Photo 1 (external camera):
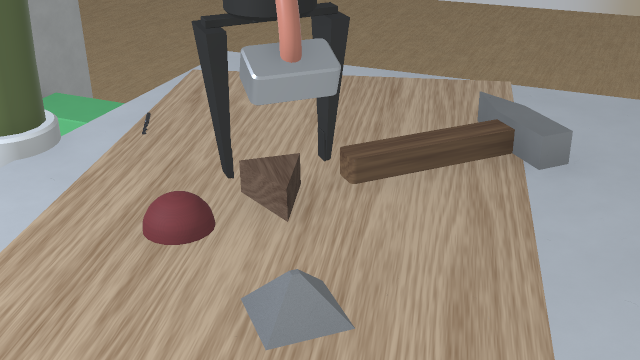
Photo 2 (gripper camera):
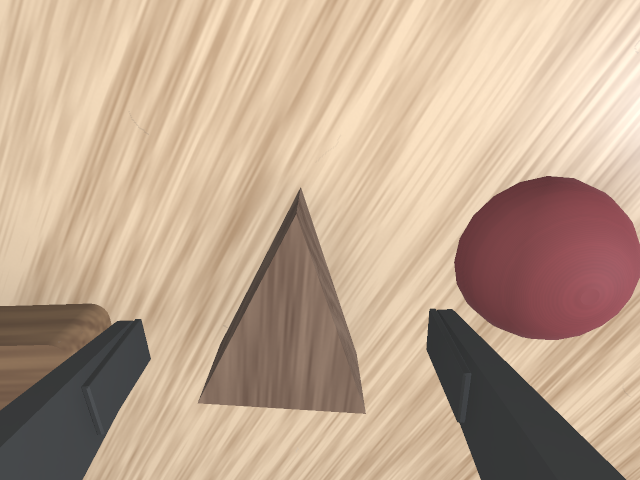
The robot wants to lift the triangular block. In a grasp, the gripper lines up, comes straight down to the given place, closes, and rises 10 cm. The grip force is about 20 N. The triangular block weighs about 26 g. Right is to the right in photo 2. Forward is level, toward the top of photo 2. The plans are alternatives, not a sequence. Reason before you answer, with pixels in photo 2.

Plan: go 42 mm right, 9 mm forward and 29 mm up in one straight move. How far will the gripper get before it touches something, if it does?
Path of the gripper's tip: (286, 333) to (504, 388)
Height above the table: 32 mm to 61 mm
Nothing is in the way.
Answer: All the way

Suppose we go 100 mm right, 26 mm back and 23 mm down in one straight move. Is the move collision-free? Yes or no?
Path of the gripper's tip: (286, 333) to (584, 356)
Height above the table: 32 mm to 9 mm
After 19 mm, a finger hits the triangular block at (220, 361).
Answer: No

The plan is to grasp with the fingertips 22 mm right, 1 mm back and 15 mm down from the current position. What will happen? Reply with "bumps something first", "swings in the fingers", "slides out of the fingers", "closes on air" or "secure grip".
Open fingertips: (241, 311) and (485, 303)
Their height above the table: 17 mm
Way in: a finger hits the triangular block at (231, 350).
Answer: bumps something first

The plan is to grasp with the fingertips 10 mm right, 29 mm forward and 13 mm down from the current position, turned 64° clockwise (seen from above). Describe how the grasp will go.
Open fingertips: (251, 81) and (381, 317)
Their height above the table: 19 mm
Way in: clear.
The fingers overlap it by 9 mm from their tips.
They meet a corner or a slope.
That's too steep for friction to hold.
Answer: It slips out as the fingers close.

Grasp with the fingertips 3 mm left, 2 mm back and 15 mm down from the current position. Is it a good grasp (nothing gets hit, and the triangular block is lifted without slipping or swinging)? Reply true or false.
Open fingertips: (160, 313) and (404, 305)
Their height above the table: 17 mm
Way in: clear.
The fingers overlap it by 11 mm from their tips.
Width at the pads: 32 mm
Once gripped, the pads press on it about 20° from head-on.
Weight: about 26 g
Center of mass: (289, 323), 7 mm horizontally from the middle of where it's gripped
The pads can hold that.
Answer: true

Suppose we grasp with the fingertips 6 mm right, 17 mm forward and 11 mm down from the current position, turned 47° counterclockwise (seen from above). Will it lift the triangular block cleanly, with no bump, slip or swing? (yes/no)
Open fingertips: (229, 341) and (406, 151)
Their height above the table: 21 mm
Way in: a finger hits the triangular block at (238, 369).
Answer: no
